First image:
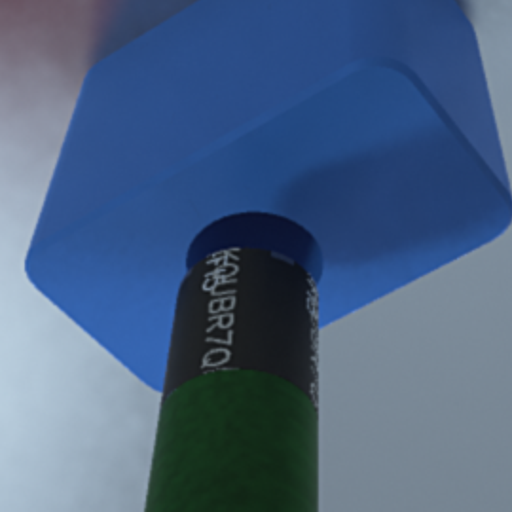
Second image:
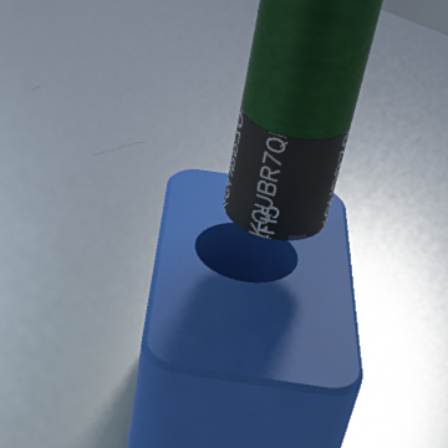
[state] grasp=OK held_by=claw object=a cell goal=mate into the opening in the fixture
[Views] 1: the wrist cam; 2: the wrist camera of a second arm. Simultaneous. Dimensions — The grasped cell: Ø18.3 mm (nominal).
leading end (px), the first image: (248, 298)
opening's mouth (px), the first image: (255, 264)
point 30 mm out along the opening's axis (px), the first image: (241, 447)
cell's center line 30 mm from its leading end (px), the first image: (232, 506)
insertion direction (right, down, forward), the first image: [-0.04, -0.49, 0.87]
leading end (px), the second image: (274, 212)
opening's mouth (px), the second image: (246, 251)
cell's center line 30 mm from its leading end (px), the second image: (309, 52)
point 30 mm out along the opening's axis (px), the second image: (276, 103)
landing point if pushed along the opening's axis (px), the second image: (264, 260)
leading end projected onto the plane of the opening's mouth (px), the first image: (252, 243)

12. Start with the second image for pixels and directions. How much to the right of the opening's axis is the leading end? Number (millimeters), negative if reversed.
3

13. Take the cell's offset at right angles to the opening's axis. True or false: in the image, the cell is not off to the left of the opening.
True

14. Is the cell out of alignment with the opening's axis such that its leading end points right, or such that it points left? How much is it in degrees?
0°

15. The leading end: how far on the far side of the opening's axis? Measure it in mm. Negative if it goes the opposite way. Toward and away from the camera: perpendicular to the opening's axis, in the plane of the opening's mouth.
-2

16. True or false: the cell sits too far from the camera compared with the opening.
False
